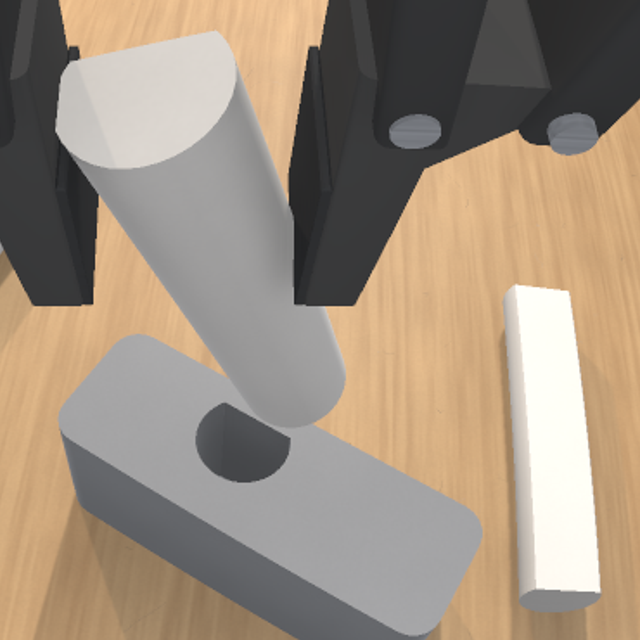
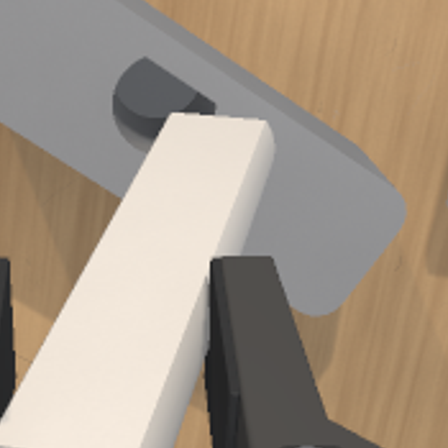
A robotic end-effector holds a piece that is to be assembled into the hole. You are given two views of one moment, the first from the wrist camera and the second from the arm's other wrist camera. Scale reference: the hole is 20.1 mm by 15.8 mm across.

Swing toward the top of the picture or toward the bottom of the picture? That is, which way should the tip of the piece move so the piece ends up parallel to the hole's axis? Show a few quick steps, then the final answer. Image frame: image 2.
Tip at (217, 146)
50 mm back along its center line: (146, 304)
If it were straight, that would be at (252, 236)
The difference has a component of 75.3 px toward the bottom of the picture
At about 7.07 px/mm, that's 75.3 / 7.07 = 10.7 mm
Its tail end leans asin(10.7 / 50) = 12° that way, so its tip points toward the top of the picture
So: down
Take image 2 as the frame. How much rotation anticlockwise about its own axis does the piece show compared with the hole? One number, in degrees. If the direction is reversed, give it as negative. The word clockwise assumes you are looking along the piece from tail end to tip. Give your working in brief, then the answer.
Across its tip, its midline runs from (161, 141) to (274, 151)
Matched to the hole, that would run from (171, 113) to (263, 179)
So it's rolled about 33° anticlockwise
So: +33
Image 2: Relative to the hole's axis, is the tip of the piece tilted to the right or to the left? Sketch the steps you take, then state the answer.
Tip at (217, 146)
50 mm back along its center line: (146, 304)
If it were straight, that would be at (252, 236)
The difference has a component of 101.1 px to the left
At about 7.5 px/mm, that's 101.1 / 7.5 = 13.5 mm
Its tail end leans asin(13.5 / 50) = 16° that way, so its tip points to the right
So: right
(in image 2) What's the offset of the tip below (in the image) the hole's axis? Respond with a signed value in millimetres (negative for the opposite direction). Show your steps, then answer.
Tip at (217, 146), hole at (164, 105)
Gap along the axis ≈ 27.0 mm
Pushed straight in, it lands at (205, 113)
Its miss has a component of 8.4 px toward the bottom of the picture
Scale that way ≈ 5.14 px/mm
Offset = 8.4 / 5.14 = 1.6 mm
So: +1.6
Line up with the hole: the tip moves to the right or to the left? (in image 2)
left
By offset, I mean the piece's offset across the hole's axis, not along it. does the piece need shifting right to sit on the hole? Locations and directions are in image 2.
no
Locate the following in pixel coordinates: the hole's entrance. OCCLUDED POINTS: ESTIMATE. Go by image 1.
(243, 440)
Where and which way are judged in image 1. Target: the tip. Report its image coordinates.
(293, 376)
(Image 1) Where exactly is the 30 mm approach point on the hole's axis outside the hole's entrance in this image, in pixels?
(251, 360)
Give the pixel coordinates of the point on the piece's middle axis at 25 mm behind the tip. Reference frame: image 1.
(266, 325)
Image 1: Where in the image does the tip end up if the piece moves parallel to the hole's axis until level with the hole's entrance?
(281, 446)
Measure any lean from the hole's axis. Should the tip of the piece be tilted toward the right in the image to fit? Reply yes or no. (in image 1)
no
